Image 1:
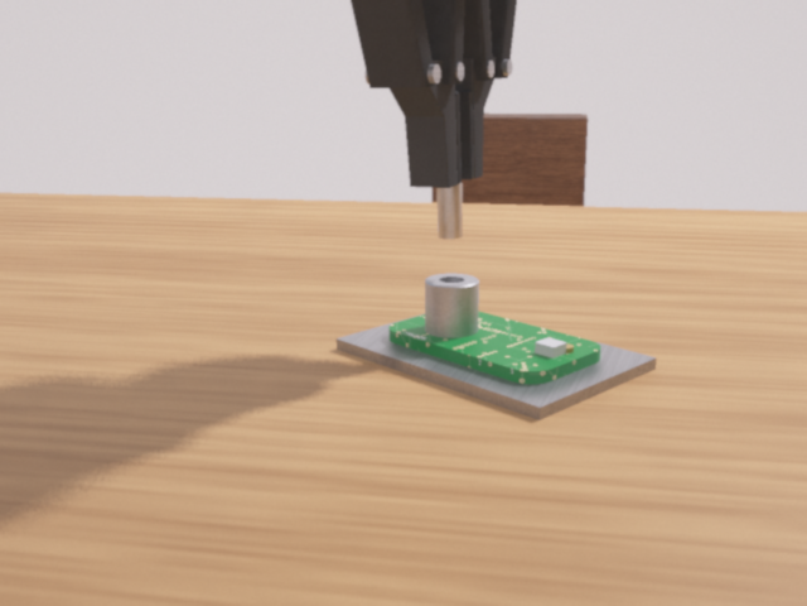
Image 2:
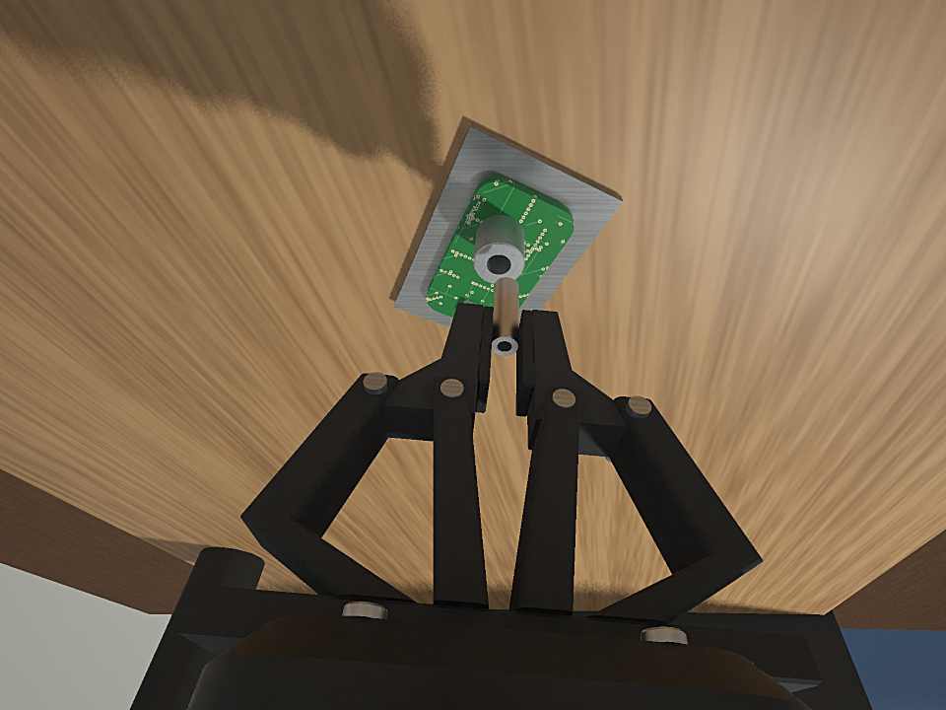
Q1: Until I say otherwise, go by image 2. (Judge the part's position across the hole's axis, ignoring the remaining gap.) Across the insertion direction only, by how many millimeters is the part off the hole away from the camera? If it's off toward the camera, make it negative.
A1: -1 mm
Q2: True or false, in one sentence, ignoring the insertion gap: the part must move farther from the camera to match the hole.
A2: True, it must move farther from the camera.
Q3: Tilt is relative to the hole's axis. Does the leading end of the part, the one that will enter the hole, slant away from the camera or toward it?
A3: away
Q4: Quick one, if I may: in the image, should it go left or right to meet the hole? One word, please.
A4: left
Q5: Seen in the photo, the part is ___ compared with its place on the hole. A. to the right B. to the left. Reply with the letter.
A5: A
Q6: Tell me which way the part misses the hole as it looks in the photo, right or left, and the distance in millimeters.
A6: Right, 2 millimeters
